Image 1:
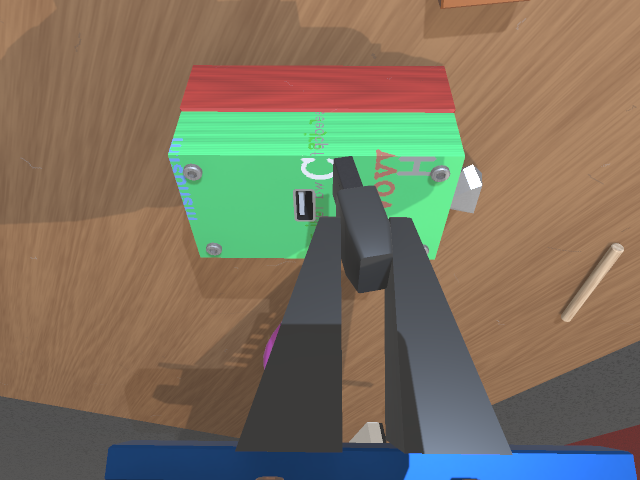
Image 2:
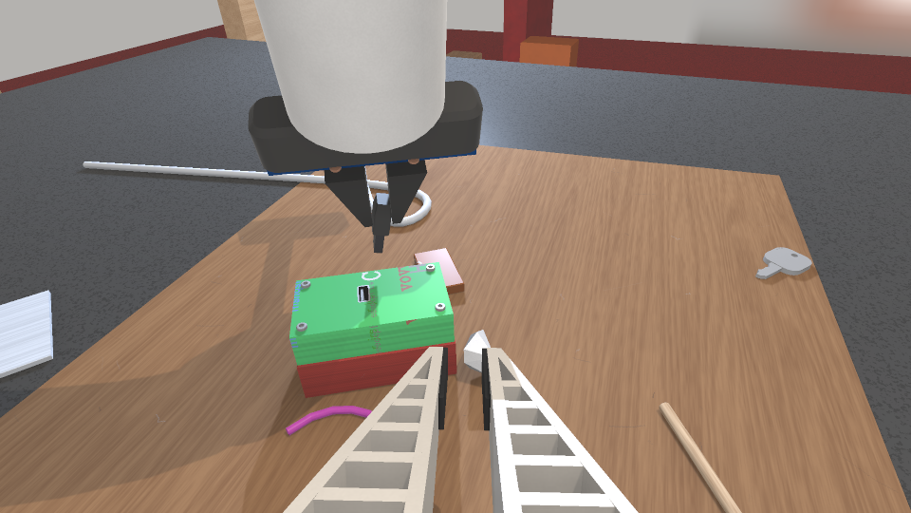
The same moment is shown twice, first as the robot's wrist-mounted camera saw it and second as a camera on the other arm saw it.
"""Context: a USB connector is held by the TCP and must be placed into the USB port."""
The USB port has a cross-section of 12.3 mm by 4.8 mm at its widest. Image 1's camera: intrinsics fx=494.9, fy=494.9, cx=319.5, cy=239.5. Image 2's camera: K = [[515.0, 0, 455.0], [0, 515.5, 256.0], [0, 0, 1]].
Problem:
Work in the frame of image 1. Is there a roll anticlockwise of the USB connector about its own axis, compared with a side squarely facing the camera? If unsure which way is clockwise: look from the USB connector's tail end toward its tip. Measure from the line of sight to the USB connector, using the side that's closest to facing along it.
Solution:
No

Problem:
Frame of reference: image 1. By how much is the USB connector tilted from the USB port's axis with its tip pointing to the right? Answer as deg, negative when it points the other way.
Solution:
-12

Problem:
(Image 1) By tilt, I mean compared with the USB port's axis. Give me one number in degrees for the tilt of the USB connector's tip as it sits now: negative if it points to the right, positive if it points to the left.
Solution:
+12°

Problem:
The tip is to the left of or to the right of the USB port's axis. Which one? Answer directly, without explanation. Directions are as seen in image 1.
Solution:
Right

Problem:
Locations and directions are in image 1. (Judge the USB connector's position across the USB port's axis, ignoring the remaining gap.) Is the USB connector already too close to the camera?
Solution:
Yes

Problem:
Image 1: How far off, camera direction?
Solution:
23.6 mm too close to the camera.

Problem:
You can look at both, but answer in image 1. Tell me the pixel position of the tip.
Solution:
[341, 175]

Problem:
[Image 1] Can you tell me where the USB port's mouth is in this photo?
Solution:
[304, 205]

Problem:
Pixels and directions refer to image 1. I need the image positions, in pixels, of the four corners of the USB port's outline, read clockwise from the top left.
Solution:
[295, 190], [312, 190], [313, 219], [297, 219]

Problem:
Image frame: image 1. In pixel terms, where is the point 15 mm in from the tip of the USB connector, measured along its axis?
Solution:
[357, 222]

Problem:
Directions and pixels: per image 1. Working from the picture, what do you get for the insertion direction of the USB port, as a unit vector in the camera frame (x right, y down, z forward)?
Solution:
[0.01, -0.78, 0.63]

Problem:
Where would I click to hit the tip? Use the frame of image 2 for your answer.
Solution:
[377, 247]

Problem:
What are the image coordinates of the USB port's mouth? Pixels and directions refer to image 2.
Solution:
[363, 293]

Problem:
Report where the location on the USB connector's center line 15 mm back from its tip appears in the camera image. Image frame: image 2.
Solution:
[380, 223]

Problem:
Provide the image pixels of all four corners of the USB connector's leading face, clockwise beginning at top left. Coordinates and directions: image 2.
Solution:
[372, 241], [381, 241], [382, 253], [374, 253]

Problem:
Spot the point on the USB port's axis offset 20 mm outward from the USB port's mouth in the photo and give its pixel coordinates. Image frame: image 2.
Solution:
[358, 261]

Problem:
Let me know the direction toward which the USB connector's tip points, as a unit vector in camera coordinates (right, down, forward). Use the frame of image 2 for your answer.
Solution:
[-0.18, 0.83, 0.52]

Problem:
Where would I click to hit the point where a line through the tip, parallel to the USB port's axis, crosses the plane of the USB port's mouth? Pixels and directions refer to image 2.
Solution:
[380, 265]

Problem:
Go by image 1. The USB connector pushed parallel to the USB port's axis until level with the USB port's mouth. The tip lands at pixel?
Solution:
[341, 142]

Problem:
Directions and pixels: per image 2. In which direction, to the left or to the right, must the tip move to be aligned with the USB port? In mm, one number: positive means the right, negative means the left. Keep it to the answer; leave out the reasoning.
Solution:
-10.8

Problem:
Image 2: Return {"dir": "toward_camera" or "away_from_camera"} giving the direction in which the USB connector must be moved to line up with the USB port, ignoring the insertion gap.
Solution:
{"dir": "toward_camera"}
